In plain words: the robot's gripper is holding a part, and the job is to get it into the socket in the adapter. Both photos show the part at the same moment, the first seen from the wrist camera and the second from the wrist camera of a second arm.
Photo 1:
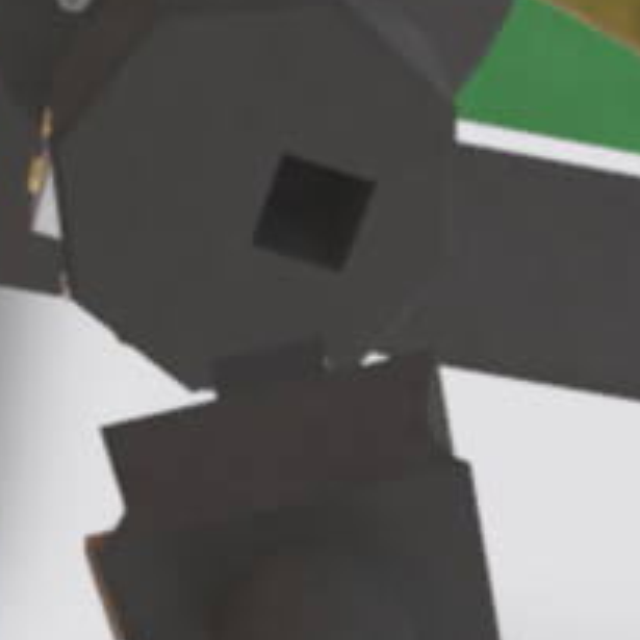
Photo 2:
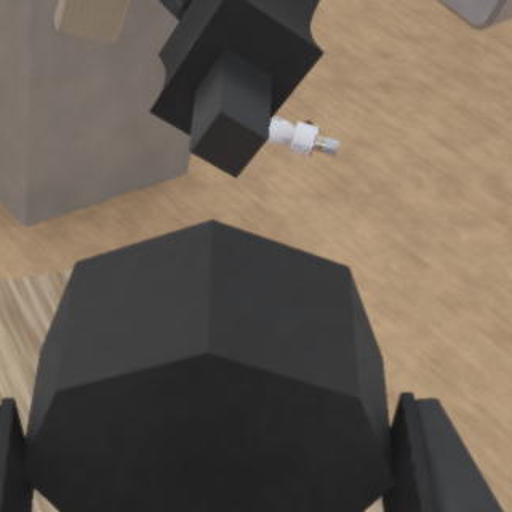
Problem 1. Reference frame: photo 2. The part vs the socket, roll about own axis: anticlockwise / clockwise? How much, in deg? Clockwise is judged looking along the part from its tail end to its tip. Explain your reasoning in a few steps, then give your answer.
Across its tip, its midline runs from (205, 132) to (251, 159)
Matched to the socket, that would run from (200, 145) to (256, 147)
So it's rolled about 32° anticlockwise
So: Anticlockwise, 32 degrees
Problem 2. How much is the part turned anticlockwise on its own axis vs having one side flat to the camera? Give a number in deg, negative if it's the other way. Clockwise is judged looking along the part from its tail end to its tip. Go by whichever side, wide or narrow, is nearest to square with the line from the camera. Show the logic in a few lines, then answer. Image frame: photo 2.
Across its tip, its midline runs from (205, 132) to (251, 159)
Square to the camera, that would run from (200, 144) to (256, 148)
So it's rolled about 30° anticlockwise
So: 30
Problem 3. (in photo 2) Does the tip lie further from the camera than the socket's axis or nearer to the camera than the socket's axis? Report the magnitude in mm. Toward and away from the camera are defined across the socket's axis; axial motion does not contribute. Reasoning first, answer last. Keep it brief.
Photo 2: tip at (228, 146), socket at (222, 318)
Photo 1: tip at (278, 395), socket at (313, 214)
Let g be the gap along the axis, d the offset away from photo 2's camera, and s the offset to the right in photo 2
s ≈ 0.2 mm
In photo 2 it looks 25.6 mm out along the axis: 0.73 g - 0.69 d = 25.6
In photo 1 it looks -5.3 mm across the axis (right is positive): -0.86 d + 0.51 s = -5.3
Solving: g = 41.0 mm, d = 6.3 mm
So: Further, 6.3 mm
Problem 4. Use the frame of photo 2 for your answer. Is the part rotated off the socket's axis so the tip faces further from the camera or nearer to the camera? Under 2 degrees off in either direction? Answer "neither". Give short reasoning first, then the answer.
Tip at (228, 146)
30 mm back along its center line: (237, 35)
If it were straight, that would be at (231, 34)
The difference has a component of 1.7 px further from the camera
At about 5.68 px/mm, that's 1.7 / 5.68 = 0.3 mm
Its tail end leans asin(0.3 / 30) = 1° that way, so its tip points nearer to the camera
So: neither
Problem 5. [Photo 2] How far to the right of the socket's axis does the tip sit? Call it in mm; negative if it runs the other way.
0.2
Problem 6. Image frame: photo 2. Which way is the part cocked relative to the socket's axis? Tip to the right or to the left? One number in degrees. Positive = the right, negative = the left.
-2
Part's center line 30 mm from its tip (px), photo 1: (305, 596)
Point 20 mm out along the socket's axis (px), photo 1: (329, 303)
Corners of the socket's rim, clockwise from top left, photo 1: (283, 151), (377, 183), (341, 273), (250, 244)
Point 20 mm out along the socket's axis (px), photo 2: (225, 206)
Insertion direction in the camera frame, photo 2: [-0.05, 0.84, -0.55]
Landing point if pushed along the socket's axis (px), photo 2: (223, 353)
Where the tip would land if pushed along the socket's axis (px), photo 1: (253, 192)
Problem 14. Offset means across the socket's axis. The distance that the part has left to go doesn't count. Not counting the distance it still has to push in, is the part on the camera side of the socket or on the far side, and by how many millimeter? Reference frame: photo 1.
On the camera side, 3.2 mm.
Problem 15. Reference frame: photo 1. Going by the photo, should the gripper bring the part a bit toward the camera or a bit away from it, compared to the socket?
A bit away from the camera, 3.2 mm.
